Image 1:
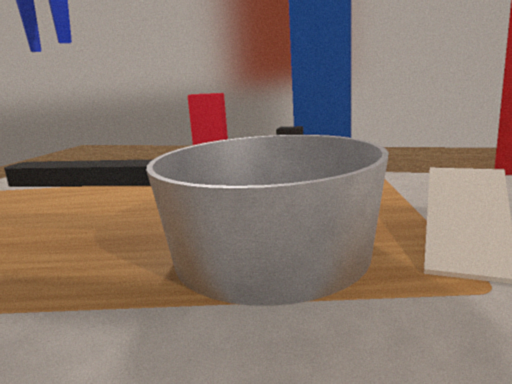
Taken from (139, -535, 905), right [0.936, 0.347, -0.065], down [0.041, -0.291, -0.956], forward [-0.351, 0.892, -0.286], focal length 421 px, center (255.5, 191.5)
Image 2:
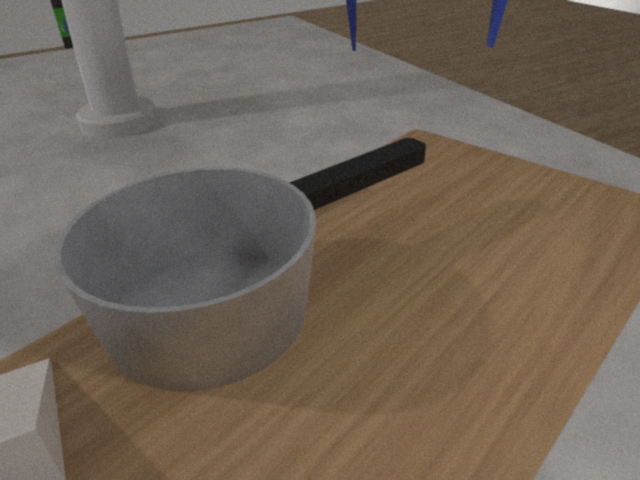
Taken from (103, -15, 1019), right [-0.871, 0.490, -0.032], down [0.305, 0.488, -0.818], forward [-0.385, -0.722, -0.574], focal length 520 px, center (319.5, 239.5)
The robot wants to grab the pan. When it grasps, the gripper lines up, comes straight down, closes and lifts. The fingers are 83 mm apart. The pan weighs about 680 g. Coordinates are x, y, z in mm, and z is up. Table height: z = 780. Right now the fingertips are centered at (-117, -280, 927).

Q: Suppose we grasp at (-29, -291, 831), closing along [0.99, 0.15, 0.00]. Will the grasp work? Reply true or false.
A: false
